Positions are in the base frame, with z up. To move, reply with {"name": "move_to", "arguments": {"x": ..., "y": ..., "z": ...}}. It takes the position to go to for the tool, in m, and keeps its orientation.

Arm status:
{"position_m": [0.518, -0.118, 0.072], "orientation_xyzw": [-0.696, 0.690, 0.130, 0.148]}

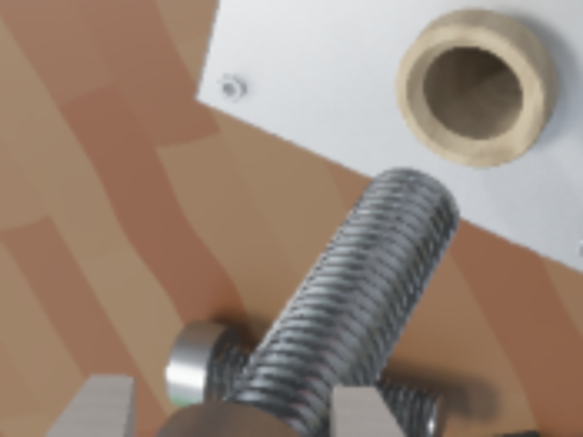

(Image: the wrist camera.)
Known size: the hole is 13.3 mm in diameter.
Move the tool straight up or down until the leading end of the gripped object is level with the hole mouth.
{"name": "move_to", "arguments": {"x": 0.518, "y": -0.118, "z": 0.052}}
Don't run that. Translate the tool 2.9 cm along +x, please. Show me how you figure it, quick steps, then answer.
Now at [0.518, -0.118, 0.072]
Move by [0.029, 0.000, 0.000]
x: 0.518 + 0.029 = 0.547
y: -0.118 + 0.000 = -0.118
z: 0.072 + 0.000 = 0.072
Answer: {"name": "move_to", "arguments": {"x": 0.547, "y": -0.118, "z": 0.072}}
